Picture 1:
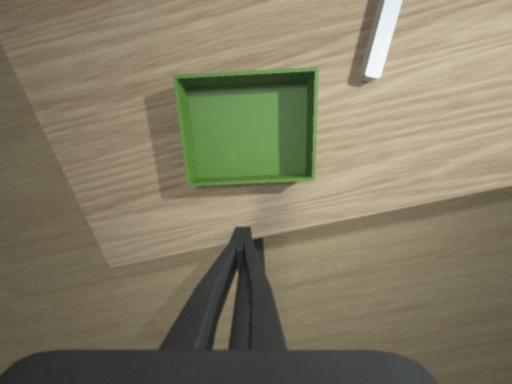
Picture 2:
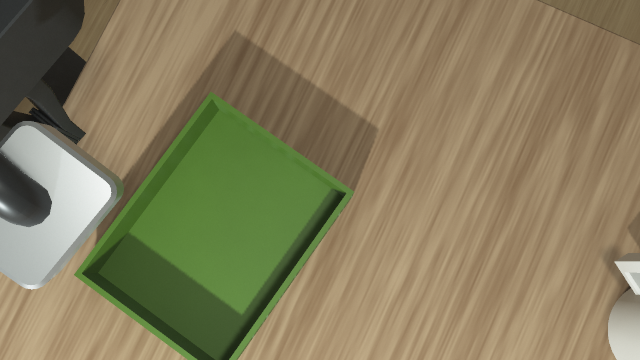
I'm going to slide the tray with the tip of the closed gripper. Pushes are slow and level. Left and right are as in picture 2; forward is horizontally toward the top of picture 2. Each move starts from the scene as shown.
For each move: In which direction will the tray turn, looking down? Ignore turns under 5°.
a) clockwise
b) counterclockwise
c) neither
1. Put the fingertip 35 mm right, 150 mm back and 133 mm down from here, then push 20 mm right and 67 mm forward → c
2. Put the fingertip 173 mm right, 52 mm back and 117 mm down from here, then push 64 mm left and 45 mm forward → b
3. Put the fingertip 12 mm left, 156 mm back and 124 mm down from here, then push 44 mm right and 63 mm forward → c
